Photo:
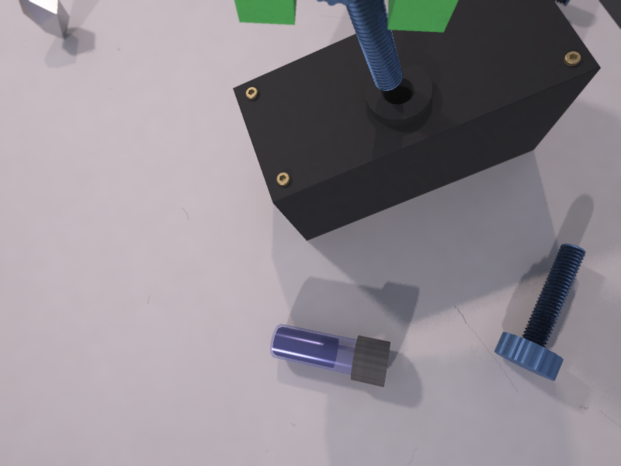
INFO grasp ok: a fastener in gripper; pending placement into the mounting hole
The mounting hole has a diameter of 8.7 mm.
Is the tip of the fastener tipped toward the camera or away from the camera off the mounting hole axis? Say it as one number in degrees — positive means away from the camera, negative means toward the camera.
-1
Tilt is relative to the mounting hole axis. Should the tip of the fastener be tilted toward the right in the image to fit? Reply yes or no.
no
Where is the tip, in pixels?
x=388, y=79
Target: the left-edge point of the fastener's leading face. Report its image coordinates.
x=375, y=81
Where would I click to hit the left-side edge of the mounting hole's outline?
x=382, y=90
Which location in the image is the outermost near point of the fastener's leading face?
x=388, y=91
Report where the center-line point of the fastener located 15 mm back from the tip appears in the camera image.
x=377, y=41
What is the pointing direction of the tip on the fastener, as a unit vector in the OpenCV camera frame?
[0.37, 0.25, 0.90]
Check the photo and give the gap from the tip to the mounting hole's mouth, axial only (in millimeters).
5.6
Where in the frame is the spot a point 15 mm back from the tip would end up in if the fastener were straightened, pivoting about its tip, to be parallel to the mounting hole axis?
x=389, y=41
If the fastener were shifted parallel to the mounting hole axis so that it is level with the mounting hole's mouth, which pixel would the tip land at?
x=388, y=90
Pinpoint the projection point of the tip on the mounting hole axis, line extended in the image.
x=398, y=78
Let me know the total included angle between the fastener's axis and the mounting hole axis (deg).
11
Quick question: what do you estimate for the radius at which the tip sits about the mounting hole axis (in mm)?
2.7
